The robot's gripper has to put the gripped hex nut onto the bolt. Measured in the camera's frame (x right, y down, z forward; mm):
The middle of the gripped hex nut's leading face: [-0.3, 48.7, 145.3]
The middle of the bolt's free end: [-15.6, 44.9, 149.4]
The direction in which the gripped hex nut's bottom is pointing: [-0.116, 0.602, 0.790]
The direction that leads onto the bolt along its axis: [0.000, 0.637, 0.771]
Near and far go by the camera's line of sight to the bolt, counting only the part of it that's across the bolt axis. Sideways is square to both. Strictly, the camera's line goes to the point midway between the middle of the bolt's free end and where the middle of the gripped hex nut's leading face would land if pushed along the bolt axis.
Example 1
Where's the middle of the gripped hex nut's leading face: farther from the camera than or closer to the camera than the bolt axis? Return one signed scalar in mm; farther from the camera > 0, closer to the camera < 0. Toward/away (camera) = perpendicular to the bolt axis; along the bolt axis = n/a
-8
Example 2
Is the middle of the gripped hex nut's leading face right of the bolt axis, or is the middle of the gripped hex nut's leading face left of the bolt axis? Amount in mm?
Right, 14 mm
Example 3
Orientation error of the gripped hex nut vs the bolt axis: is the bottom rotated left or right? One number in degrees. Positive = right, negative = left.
-6
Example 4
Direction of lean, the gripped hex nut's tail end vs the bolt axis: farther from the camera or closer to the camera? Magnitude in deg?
Closer, 3 deg
